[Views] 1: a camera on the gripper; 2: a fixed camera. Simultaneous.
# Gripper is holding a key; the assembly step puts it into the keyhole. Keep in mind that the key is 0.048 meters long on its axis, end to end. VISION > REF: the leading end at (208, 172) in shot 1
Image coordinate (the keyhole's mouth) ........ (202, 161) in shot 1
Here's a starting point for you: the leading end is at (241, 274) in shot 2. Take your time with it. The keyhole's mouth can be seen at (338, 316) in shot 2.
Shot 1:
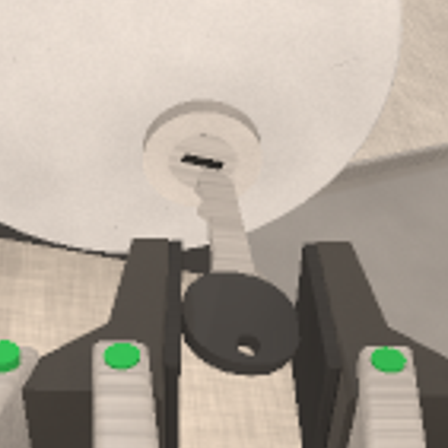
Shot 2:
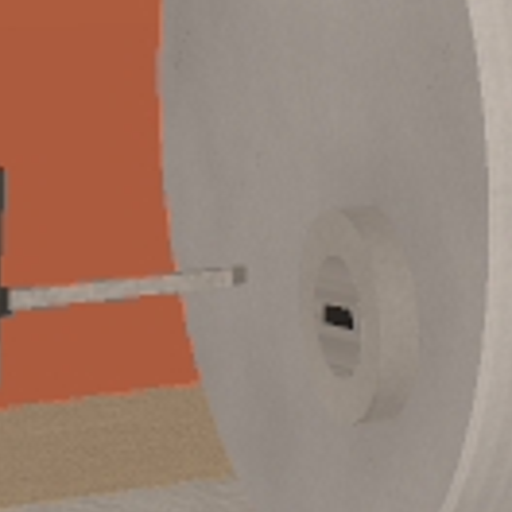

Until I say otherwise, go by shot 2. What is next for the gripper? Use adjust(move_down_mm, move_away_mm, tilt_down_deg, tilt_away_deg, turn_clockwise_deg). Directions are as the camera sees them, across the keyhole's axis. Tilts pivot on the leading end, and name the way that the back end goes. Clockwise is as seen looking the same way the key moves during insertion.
adjust(5.9, -0.2, 0, 5, 3)
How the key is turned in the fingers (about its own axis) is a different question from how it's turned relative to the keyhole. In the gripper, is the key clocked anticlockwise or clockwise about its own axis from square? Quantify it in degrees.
clockwise, 12°
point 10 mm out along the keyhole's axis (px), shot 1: (204, 192)
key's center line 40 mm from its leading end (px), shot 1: (241, 329)
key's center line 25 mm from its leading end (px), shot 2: (32, 296)
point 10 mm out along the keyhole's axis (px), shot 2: (256, 325)
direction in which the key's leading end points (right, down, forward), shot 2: [0.82, -0.06, 0.57]
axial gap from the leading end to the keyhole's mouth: 11.1 mm
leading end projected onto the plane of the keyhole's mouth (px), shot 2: (332, 265)
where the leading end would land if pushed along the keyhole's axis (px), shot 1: (206, 139)
